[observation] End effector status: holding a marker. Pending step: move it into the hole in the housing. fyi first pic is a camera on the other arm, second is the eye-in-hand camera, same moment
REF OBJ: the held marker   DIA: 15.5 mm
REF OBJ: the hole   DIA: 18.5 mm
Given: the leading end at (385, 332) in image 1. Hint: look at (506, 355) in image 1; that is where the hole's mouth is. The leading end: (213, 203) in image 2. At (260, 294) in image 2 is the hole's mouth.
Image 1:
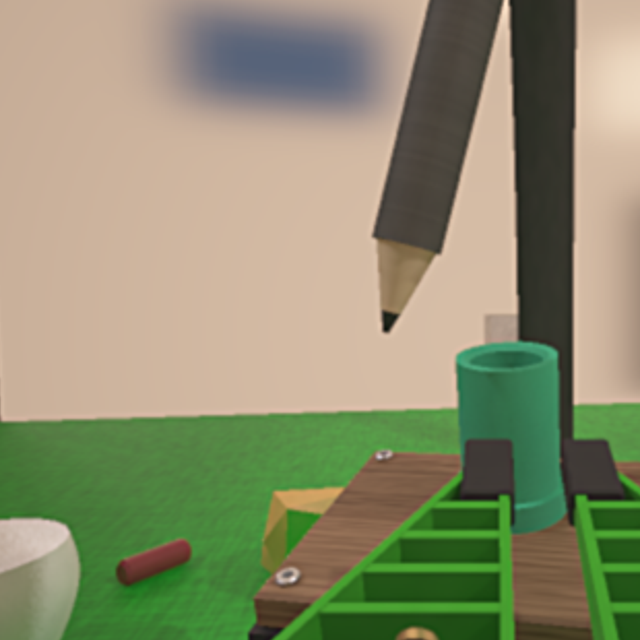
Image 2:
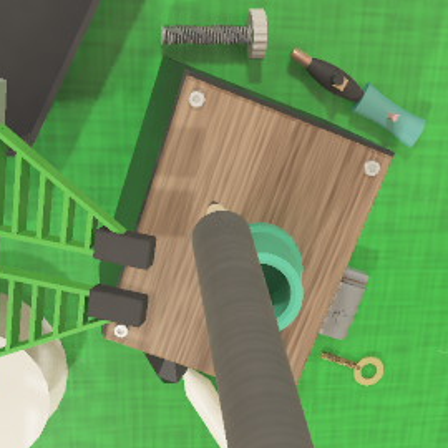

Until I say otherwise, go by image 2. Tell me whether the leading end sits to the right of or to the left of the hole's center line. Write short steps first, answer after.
Leading end at (213, 203), hole at (260, 294)
Gap along the axis ≈ 11.6 mm
Pushed straight in, it lands at (215, 197)
Its miss has a component of 45.0 px left
Scale that way ≈ 3.38 px/mm
Offset = 45.0 / 3.38 = 13.3 mm
So: left

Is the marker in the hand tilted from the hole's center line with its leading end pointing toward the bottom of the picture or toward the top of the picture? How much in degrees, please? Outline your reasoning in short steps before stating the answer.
Leading end at (213, 203)
50 mm back along its center line: (236, 303)
If it were straight, that would be at (204, 237)
The difference has a component of 69.1 px toward the bottom of the picture
At about 4.42 px/mm, that's 69.1 / 4.42 = 15.6 mm
Its back end leans asin(15.6 / 50) = 18° that way, so its leading end points toward the top of the picture
So: up, 18°

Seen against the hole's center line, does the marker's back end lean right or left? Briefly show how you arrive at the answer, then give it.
Leading end at (213, 203)
50 mm back along its center line: (236, 303)
If it were straight, that would be at (204, 237)
The difference has a component of 31.3 px right
At about 4.48 px/mm, that's 31.3 / 4.48 = 7.0 mm
Its back end leans asin(7.0 / 50) = 8° that way, so its leading end points left
So: right

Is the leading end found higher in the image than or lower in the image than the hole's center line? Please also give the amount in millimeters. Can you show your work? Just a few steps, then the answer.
Leading end at (213, 203), hole at (260, 294)
Gap along the axis ≈ 11.6 mm
Pushed straight in, it lands at (215, 197)
Its miss has a component of 97.5 px toward the top of the picture
Scale that way ≈ 3.37 px/mm
Offset = 97.5 / 3.37 = 28.9 mm
So: higher, 28.9 mm

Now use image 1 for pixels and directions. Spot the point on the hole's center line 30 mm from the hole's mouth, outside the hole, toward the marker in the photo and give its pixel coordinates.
(501, 234)

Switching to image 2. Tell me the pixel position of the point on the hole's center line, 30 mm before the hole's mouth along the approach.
(262, 323)

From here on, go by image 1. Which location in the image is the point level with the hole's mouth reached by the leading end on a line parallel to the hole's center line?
(389, 383)

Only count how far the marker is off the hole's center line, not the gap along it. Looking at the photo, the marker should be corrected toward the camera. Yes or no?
No
